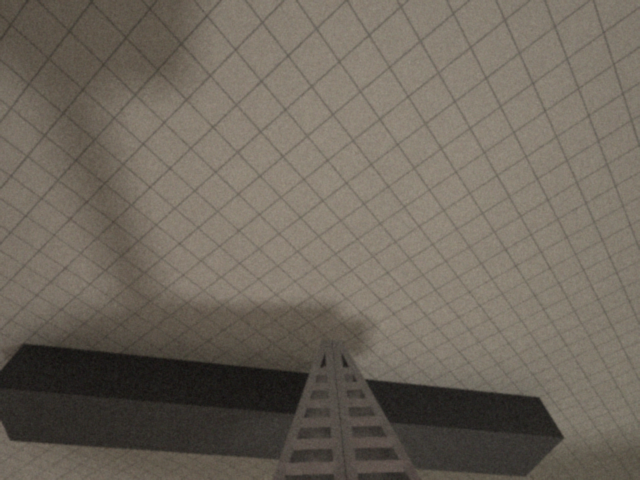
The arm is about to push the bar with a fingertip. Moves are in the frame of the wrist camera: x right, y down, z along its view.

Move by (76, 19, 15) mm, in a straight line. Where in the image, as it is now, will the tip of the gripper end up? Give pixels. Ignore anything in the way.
(502, 377)

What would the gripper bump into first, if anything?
Nothing

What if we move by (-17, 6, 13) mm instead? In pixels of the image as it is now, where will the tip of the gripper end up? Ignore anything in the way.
(292, 349)

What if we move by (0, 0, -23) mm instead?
(333, 364)
